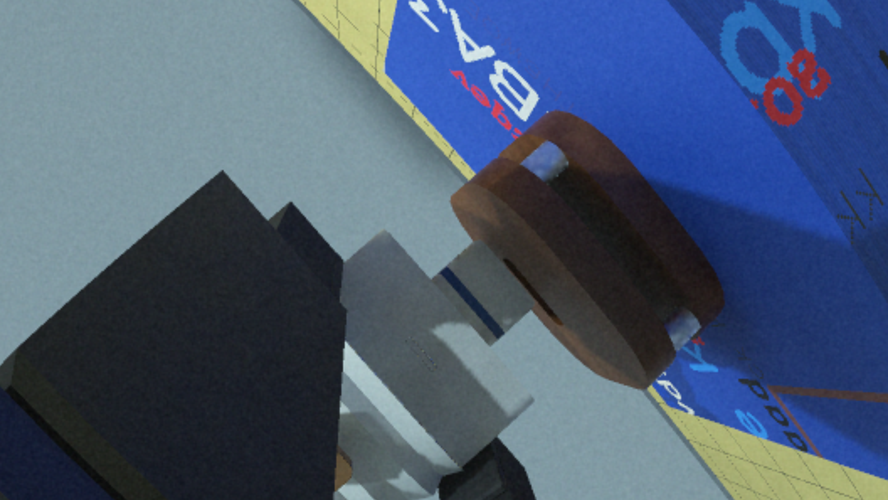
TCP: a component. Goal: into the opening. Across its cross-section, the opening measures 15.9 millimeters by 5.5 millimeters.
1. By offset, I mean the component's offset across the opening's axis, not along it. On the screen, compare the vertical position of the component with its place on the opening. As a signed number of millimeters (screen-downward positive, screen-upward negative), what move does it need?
+5.9 mm

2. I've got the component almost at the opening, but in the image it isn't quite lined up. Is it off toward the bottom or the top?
top
